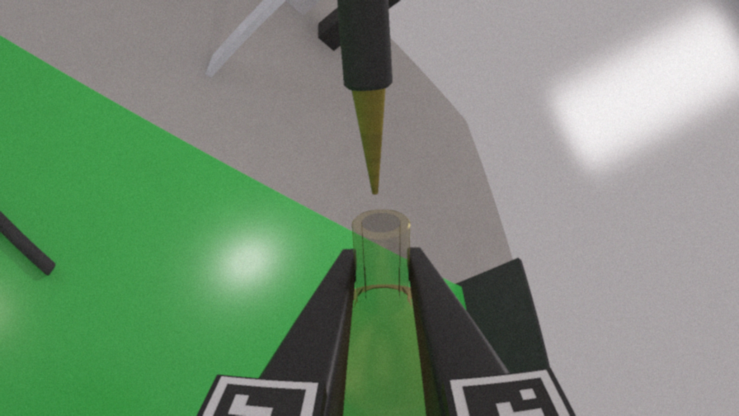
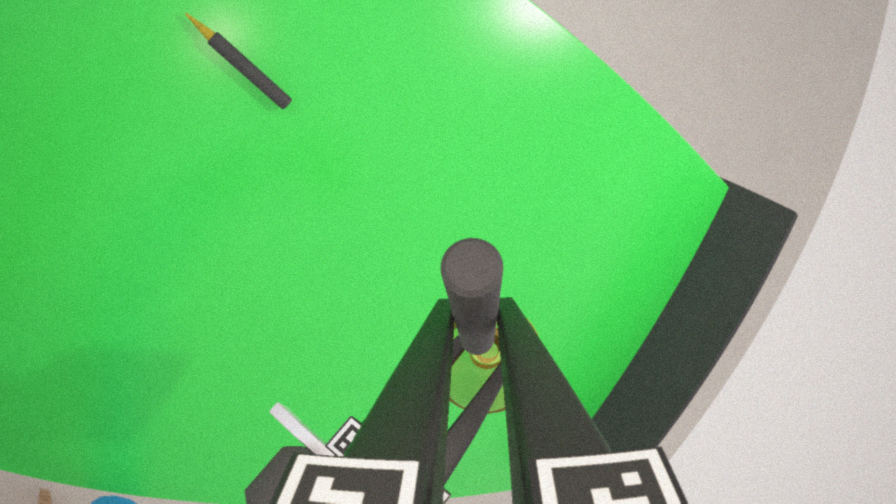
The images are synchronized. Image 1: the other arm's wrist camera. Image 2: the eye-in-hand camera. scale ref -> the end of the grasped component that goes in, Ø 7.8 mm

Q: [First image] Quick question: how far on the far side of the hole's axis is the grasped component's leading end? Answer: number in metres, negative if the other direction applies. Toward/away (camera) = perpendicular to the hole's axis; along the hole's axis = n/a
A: -0.0050
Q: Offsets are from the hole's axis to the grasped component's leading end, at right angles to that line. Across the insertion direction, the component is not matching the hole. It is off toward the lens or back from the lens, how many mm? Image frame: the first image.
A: Toward the lens, 5.0 mm.
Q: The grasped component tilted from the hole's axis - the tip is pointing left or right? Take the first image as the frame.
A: right
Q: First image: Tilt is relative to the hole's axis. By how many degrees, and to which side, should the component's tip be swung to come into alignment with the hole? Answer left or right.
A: 2 degrees, left
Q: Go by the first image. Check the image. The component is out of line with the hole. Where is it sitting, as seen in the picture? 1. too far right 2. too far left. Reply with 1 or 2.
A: 2
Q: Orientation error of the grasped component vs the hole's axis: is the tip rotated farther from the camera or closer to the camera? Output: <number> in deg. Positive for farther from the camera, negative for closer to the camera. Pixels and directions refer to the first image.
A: -1
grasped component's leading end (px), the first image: (375, 193)
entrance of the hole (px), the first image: (381, 222)
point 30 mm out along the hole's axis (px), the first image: (378, 114)
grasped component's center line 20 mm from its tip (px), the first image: (370, 114)
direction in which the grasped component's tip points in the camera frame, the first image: [0.06, 0.89, 0.46]
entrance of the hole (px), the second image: (488, 345)
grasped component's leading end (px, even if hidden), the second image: (478, 350)
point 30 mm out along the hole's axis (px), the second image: (490, 334)
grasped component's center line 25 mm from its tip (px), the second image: (477, 339)
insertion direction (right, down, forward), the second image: [0.06, 0.31, 0.95]
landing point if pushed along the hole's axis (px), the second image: (478, 353)
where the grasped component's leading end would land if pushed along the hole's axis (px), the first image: (376, 231)
